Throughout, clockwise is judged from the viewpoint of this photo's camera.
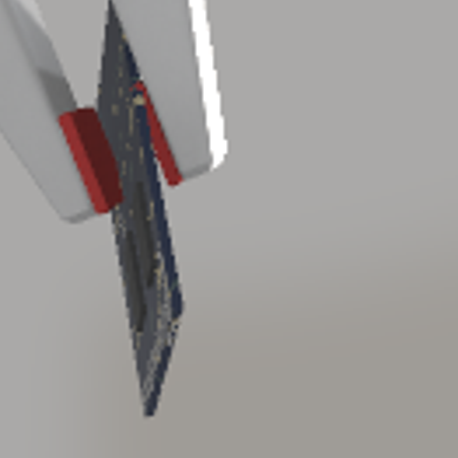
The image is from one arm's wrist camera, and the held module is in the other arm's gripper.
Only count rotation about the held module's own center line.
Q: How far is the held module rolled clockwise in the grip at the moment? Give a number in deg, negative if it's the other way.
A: 27.8
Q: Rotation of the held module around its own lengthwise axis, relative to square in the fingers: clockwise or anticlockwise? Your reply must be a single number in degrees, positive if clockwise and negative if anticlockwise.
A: 27.8
